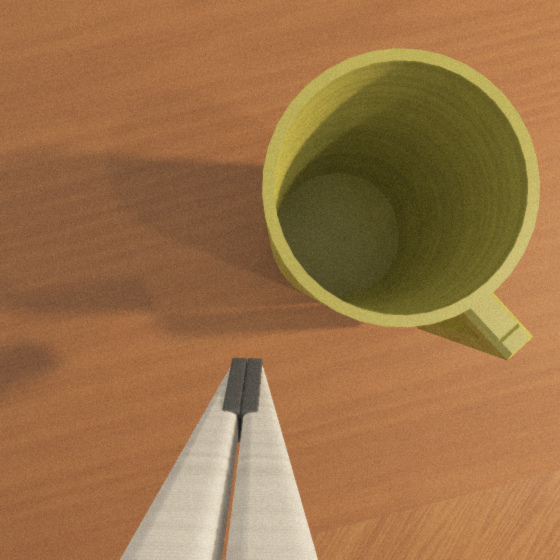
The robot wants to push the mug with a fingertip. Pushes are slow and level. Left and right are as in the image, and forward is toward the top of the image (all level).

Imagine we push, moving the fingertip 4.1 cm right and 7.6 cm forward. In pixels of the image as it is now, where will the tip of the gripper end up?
(355, 172)

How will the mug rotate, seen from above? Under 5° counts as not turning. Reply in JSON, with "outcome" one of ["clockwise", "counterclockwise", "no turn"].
{"outcome": "clockwise"}

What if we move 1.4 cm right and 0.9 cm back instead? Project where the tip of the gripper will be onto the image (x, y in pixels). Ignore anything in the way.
(285, 397)

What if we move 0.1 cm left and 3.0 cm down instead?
(251, 354)

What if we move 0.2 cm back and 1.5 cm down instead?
(251, 366)

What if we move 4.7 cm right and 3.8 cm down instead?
(347, 349)
